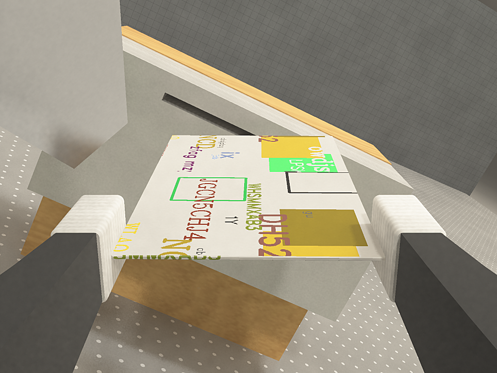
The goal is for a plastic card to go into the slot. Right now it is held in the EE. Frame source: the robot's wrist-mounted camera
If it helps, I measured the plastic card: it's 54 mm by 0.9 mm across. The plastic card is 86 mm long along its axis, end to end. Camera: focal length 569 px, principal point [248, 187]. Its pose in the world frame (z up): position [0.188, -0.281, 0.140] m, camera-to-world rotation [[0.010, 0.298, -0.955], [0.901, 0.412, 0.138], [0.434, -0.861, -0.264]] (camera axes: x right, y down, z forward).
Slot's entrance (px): [234, 129]
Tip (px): [252, 136]
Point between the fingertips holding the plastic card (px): [248, 226]
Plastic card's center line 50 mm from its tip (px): [250, 191]
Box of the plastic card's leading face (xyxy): [176, 135, 328, 138]
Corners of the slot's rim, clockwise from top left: [165, 92], [305, 158], [301, 165], [161, 100]
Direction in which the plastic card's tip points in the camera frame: [0.02, -0.36, 0.93]
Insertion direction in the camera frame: [-0.01, -0.30, 0.95]

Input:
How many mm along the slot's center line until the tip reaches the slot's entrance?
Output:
Hard to tell from nearly end-on: probably 0 to 20 mm. A look from the side would help.
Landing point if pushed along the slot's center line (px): [251, 127]
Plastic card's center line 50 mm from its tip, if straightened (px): [255, 178]

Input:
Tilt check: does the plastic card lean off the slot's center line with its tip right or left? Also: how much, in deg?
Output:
Right, 1°

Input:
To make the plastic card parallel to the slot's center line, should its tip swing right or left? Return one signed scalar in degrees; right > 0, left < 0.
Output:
-1

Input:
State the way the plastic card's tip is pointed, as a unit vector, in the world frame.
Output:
[-1.00, -0.01, 0.07]

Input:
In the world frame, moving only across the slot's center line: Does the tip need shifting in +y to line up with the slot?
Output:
No

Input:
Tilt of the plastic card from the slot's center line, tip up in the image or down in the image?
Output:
Up

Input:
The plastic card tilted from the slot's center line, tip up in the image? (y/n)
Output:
Yes

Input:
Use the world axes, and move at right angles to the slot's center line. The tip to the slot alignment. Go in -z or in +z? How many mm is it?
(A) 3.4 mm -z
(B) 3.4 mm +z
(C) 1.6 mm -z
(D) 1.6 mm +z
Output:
A

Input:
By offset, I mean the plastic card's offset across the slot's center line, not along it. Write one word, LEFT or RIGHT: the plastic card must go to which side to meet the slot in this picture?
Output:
LEFT

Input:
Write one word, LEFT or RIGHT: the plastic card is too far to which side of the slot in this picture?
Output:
RIGHT

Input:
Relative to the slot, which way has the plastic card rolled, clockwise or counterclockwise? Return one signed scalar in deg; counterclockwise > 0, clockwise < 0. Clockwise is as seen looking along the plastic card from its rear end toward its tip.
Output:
26

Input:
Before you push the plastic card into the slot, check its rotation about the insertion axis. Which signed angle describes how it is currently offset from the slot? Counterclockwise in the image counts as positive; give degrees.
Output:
+26°

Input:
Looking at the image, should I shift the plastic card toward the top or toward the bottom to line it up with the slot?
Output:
Shift it toward the bottom of the image.

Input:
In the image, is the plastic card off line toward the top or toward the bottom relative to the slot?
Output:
Toward the top

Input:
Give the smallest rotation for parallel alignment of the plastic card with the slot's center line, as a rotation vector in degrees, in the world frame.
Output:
[0, -4, 0]
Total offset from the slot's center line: 6.2 mm
